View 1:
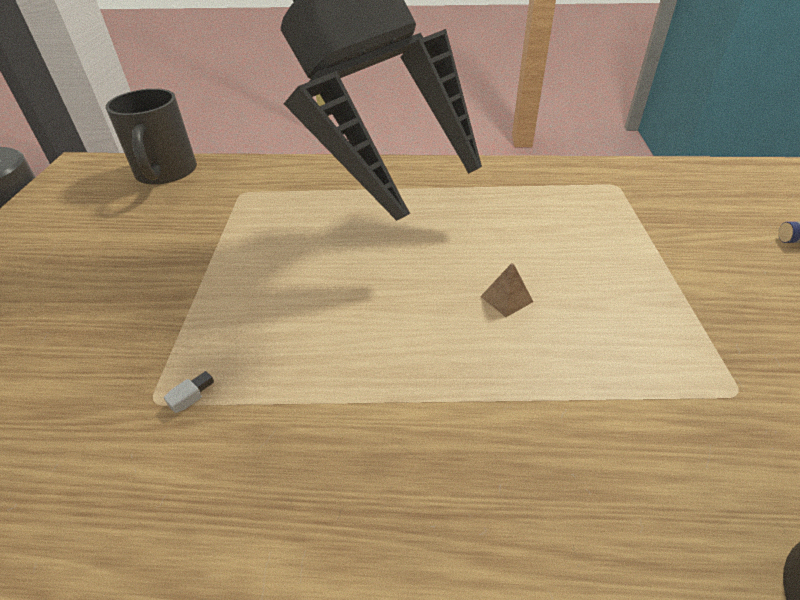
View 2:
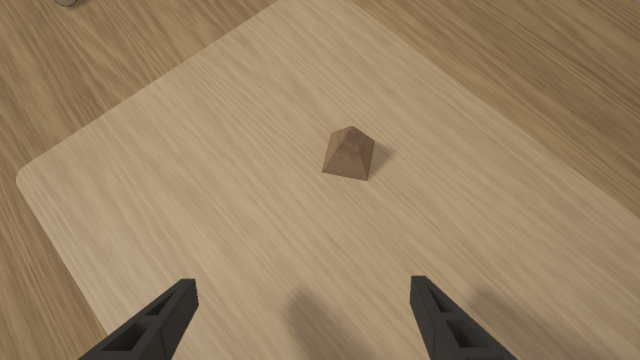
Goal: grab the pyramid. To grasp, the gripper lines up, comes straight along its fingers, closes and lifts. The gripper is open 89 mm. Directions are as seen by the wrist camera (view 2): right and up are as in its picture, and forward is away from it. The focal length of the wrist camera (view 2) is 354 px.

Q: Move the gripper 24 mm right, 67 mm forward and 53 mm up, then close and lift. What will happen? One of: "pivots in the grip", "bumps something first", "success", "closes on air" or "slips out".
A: slips out

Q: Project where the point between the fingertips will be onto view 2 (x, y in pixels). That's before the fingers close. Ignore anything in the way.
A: (347, 169)

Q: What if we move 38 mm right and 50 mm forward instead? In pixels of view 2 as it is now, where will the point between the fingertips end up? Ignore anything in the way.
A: (375, 262)
